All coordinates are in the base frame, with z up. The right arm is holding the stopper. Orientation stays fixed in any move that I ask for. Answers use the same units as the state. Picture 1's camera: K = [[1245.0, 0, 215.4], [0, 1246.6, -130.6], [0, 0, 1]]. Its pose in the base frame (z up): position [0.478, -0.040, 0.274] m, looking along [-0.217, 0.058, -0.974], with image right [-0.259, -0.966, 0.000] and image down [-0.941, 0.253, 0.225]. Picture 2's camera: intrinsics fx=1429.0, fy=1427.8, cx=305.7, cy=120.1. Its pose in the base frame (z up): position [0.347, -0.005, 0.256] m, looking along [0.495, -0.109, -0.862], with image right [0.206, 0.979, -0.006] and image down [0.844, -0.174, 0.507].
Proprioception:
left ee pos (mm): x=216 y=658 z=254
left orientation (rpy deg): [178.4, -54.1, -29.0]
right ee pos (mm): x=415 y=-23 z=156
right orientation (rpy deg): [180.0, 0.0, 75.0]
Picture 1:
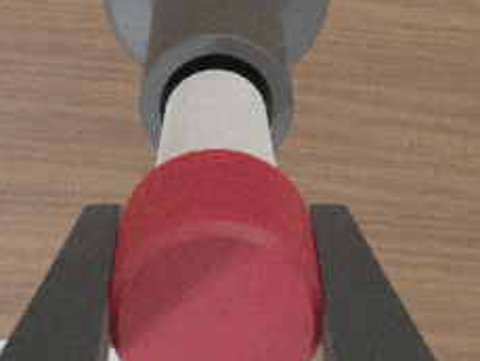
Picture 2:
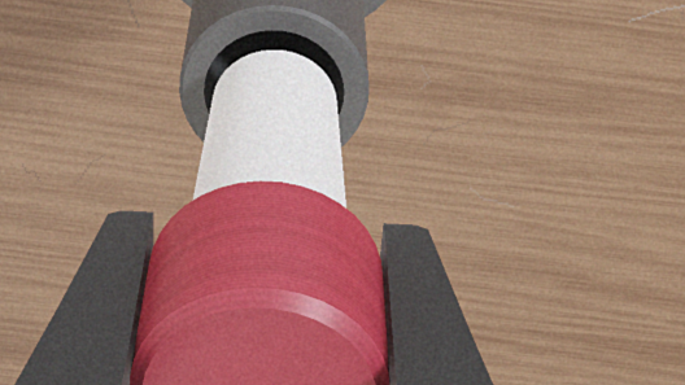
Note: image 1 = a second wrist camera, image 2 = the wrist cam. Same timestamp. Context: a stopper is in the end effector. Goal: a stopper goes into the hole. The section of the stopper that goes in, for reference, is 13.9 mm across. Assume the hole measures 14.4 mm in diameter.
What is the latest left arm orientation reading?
[178.4, -54.1, -29.0]
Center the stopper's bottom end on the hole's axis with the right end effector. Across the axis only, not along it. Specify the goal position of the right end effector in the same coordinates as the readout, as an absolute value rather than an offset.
x=415 y=-23 z=156
